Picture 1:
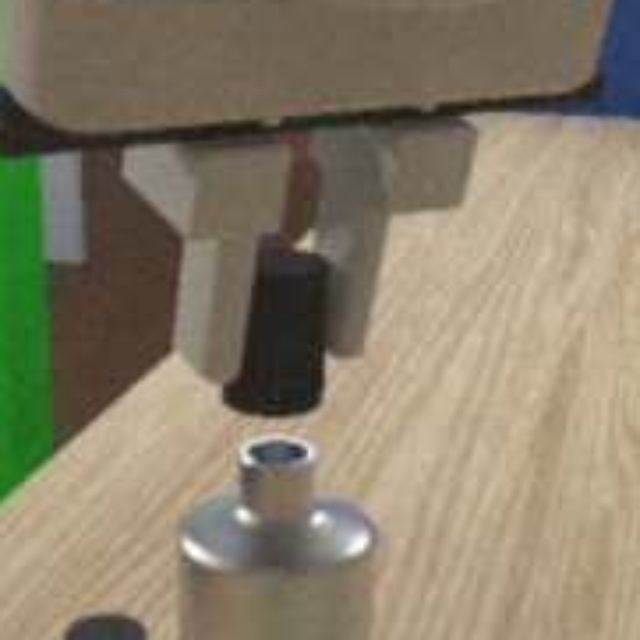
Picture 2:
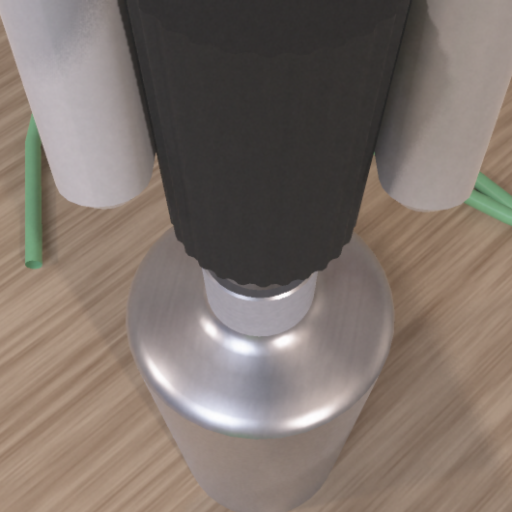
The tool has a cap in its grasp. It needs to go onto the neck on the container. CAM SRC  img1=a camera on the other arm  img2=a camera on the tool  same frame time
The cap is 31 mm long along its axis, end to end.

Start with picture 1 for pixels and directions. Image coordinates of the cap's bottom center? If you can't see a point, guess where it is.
(272, 398)
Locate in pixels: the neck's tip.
(277, 451)
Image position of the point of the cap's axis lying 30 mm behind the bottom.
(274, 266)
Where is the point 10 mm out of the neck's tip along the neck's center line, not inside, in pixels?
(278, 409)
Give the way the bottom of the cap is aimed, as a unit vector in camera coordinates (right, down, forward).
[0.00, 0.94, 0.35]
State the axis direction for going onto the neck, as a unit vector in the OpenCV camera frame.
[0.00, 0.94, 0.33]
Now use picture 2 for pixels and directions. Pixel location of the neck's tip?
(260, 245)
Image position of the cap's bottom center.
(263, 205)
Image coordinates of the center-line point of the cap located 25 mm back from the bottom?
(267, 20)
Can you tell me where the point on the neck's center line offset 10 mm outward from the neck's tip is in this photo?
(259, 202)
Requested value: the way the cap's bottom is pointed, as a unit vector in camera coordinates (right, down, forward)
[-0.02, 0.40, 0.91]
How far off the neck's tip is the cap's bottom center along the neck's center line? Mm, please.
12.0 mm
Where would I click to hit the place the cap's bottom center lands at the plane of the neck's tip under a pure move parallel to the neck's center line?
(263, 257)
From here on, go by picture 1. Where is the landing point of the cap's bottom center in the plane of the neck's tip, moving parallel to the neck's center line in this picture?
(271, 449)
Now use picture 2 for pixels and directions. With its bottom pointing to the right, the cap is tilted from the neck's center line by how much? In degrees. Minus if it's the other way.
-1
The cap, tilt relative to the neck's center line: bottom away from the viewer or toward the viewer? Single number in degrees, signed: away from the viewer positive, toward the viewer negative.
-1
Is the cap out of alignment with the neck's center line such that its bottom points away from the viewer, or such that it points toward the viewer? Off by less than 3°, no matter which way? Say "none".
none
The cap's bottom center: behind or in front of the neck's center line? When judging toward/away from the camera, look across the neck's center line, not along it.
In front
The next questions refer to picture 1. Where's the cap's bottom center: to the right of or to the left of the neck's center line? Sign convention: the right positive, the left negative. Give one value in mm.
-1.4
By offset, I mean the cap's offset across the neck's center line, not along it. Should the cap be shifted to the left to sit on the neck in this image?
No
